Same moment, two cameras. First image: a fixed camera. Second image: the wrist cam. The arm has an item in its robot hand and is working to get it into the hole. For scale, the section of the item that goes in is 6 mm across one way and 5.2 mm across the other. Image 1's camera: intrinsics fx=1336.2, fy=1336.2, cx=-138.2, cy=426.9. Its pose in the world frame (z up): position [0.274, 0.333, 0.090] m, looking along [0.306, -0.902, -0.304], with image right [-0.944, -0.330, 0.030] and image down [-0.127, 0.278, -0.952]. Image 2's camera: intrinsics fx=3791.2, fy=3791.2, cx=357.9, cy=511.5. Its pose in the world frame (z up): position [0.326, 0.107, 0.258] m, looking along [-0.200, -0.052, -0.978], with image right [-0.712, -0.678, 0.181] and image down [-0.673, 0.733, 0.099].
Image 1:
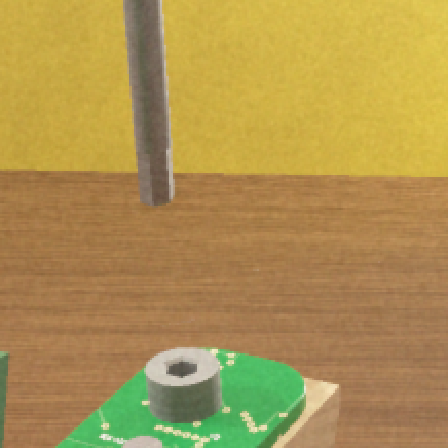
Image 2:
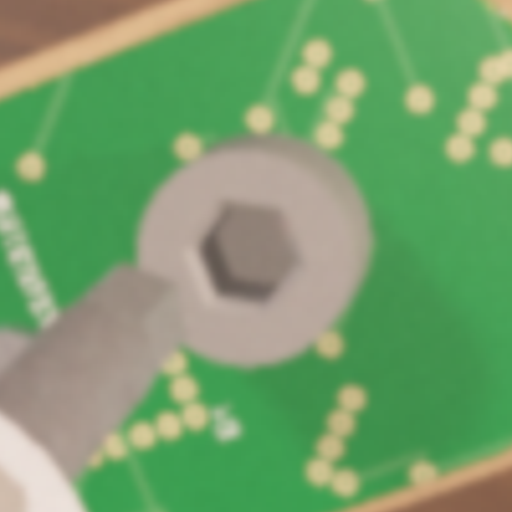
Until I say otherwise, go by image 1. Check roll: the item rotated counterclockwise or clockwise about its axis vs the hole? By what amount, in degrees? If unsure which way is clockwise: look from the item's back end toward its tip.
Clockwise, 12°
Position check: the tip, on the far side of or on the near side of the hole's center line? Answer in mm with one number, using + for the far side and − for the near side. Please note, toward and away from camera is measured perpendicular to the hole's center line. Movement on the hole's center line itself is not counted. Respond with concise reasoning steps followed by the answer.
Image 1: tip at (157, 199), hole at (181, 366)
Image 2: tip at (135, 316), hole at (244, 258)
Let g be the gap along the axis, d the offset away from image 1's camera, and s the offset to the right in image 1
s ≈ -1.5 mm
In image 1 it looks 29.1 mm out along the axis: 0.85 g + 0.52 d = 29.1
In image 2 it looks 6.3 mm out along the axis: 0.23 g - 0.95 d - 0.19 s = 6.3
Solving: g = 33.2 mm, d = 1.7 mm
Answer: +1.7
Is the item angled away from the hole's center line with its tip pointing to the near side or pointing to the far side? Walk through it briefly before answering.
Tip at (157, 199)
30 mm back along its center line: (144, 31)
If it were straight, that would be at (140, 29)
The difference has a component of 2.3 px to the near side
At about 1.94 px/mm, that's 2.3 / 1.94 = 1.2 mm
Its back end leans asin(1.2 / 30) = 2° that way, so its tip points to the far side
Answer: Far side
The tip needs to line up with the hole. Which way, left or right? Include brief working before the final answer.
Tip at (157, 199), hole at (181, 366)
Gap along the axis ≈ 33.0 mm
Pushed straight in, it lands at (173, 362)
Its miss has a component of 8.2 px left
Scale that way ≈ 5.55 px/mm
Offset = 8.2 / 5.55 = 1.5 mm
Answer: Right
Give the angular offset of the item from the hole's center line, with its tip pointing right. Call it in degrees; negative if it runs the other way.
-1
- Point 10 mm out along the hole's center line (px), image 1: (177, 319)
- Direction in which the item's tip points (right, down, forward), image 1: [0.19, 0.81, 0.56]
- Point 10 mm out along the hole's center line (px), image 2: (215, 286)
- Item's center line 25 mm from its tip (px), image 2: (28, 434)
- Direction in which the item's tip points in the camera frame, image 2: [0.14, -0.27, 0.95]
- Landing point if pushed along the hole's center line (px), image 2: (240, 221)
